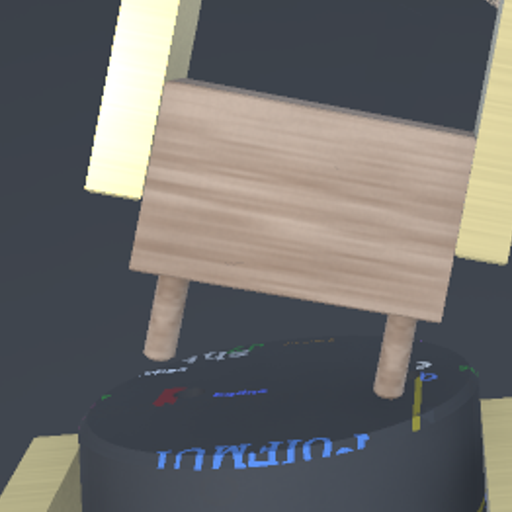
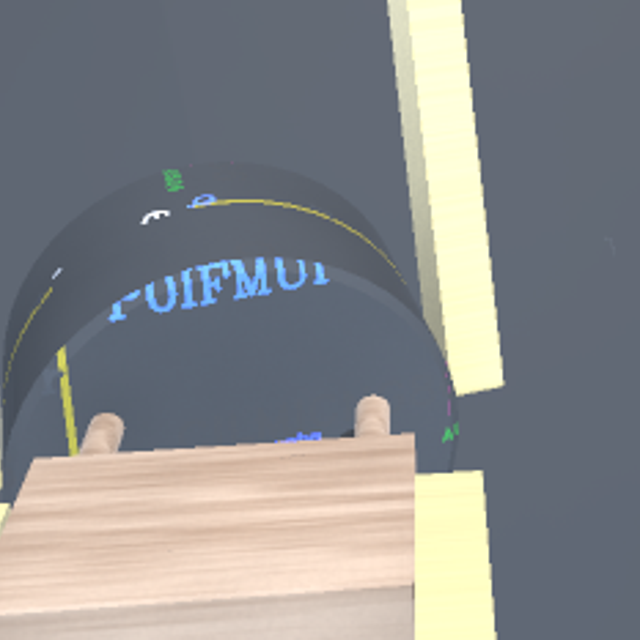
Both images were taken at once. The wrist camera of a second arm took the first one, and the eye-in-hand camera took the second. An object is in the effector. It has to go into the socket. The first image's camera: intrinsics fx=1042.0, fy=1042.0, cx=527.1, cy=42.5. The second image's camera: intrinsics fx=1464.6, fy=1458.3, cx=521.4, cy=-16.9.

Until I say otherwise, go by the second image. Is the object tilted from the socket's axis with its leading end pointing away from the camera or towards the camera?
away
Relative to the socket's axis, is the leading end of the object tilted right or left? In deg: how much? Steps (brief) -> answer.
Leading end at [241, 417]
30 mm back along its center line: [215, 542]
If it were straight, that would be at [273, 541]
The difference has a component of 56.7 px left
At about 7.91 px/mm, that's 56.7 / 7.91 = 7.2 mm
Its back end leans asin(7.2 / 30) = 14° that way, so its leading end points right
Final answer: 14° right
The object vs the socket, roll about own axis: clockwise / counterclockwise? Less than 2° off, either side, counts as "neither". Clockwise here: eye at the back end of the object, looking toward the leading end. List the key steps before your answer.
Across its leading end, its midline runs from [90, 426] to [389, 407]
Matched to the socket, that would run from [90, 426] to [389, 407]
So it's rolled about 0°
Final answer: neither
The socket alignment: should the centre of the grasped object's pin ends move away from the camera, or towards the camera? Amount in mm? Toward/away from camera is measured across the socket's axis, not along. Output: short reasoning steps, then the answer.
The second image: leading end at [241, 417], socket at [228, 471]
The first image: leading end at [274, 376], socket at [298, 384]
Let g be the gap along the axis, d the offset away from the second image's camera, and s the offset to the right in the second image
s ≈ 3.7 mm
In the second image it looks -7.0 mm out along the axis: 0.58 g + 0.82 d - 0.01 s = -7.0
In the first image it looks 1.9 mm out along the axis: 0.96 g + 0.28 d + 0.01 s = 1.9
Solving: g = 5.6 mm, d = -12.4 mm
Final answer: 12.4 mm away
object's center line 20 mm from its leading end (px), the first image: [296, 262]
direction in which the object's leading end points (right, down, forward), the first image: [-0.19, 0.98, 0.00]
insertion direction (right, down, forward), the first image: [0.06, 1.00, -0.02]
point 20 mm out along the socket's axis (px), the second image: [247, 552]
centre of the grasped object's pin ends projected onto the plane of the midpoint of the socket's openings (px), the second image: [236, 397]
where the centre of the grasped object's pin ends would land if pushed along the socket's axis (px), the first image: [275, 407]
